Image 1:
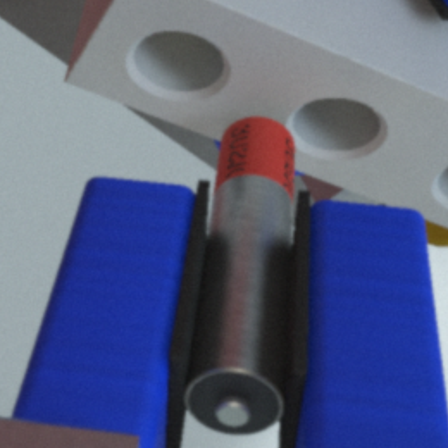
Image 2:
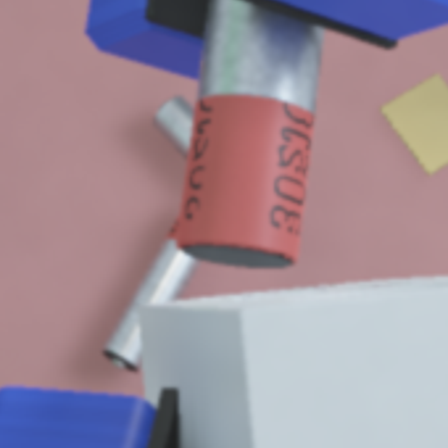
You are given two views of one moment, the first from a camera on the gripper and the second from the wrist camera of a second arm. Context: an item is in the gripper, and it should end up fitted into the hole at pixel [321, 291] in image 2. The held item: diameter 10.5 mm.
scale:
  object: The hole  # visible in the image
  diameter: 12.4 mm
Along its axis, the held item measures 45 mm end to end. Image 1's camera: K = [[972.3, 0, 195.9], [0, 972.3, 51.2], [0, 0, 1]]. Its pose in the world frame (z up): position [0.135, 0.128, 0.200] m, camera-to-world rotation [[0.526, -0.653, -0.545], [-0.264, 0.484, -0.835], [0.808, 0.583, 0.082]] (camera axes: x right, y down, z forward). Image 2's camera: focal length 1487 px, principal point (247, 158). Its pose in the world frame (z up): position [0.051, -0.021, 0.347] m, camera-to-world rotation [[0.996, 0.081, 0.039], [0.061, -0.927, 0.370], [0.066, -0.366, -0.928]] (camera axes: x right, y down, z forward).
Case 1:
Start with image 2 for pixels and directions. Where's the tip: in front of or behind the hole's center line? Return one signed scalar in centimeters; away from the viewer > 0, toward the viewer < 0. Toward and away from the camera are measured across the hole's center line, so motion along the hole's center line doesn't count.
0.86

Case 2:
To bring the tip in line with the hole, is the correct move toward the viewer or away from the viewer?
toward

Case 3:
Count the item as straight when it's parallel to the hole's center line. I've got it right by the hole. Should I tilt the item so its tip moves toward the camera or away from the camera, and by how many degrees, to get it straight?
Tip away from the camera, 9.0°

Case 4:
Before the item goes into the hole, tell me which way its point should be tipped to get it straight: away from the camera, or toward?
Away

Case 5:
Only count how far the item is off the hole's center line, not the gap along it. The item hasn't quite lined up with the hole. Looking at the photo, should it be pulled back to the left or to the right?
It should be pulled back to the right.

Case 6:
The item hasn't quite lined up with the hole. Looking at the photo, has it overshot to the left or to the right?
It has overshot to the left.
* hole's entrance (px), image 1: (336, 130)
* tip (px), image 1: (257, 144)
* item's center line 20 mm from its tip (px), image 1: (248, 243)
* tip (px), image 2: (235, 258)
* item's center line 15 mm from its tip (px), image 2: (257, 89)
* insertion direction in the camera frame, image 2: [0.10, 0.99, -0.08]
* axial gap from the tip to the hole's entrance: 0.34 cm
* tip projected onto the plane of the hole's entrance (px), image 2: (239, 298)
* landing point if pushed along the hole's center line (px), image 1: (259, 126)
